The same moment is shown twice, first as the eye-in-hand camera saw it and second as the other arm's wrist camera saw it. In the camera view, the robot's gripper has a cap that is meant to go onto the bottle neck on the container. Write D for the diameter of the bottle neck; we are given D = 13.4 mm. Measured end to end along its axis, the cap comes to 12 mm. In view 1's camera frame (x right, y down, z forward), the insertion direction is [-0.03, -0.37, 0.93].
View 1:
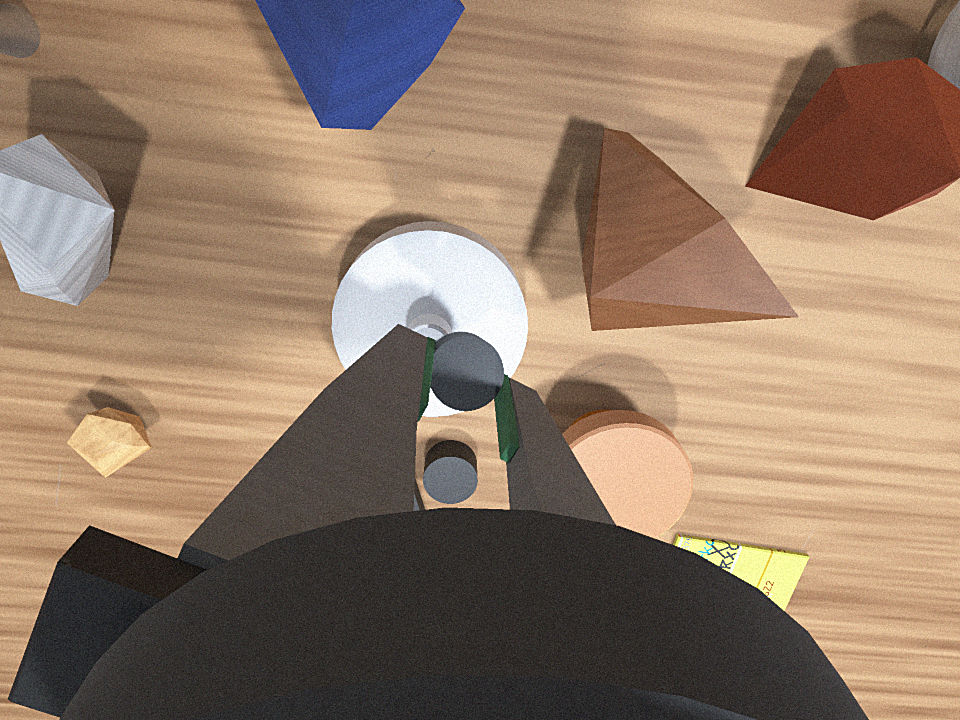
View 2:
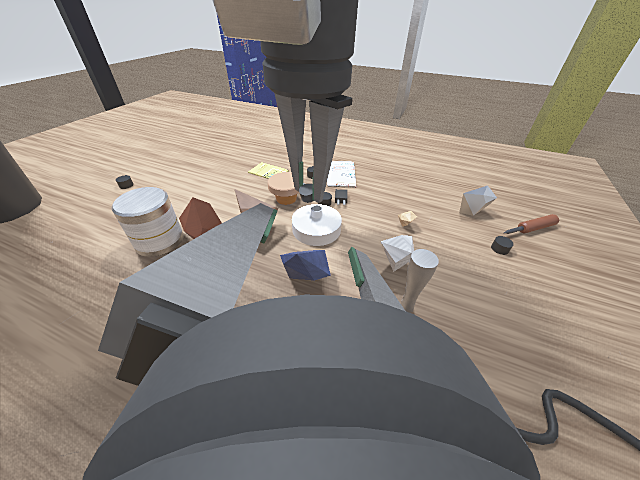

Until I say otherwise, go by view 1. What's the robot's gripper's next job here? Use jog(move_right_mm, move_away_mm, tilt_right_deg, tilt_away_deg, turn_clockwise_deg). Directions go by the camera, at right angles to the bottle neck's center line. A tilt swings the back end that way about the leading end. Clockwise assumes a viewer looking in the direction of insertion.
jog(-9.2, -0.1, -5, 14, 0)
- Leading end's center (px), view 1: (460, 366)
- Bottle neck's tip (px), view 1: (428, 346)
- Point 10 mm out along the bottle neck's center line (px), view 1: (426, 359)
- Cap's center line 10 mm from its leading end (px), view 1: (465, 372)
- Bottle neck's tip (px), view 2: (316, 208)
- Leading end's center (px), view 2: (309, 196)
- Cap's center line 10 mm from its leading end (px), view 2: (307, 190)
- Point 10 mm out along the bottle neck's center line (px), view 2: (316, 201)
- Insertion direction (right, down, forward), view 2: [-0.02, 0.76, 0.66]
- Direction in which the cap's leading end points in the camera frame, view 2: [0.16, 0.60, 0.78]
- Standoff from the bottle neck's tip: 13.6 mm
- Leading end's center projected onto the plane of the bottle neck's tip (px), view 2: (309, 206)
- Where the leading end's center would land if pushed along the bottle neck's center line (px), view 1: (460, 348)

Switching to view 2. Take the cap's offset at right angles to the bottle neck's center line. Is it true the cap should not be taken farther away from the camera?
Yes

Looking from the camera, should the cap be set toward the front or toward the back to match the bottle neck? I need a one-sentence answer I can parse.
It should be set toward the front.

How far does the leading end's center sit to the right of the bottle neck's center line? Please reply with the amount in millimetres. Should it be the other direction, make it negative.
-8.6

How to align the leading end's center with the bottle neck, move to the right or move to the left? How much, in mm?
8.6 mm right
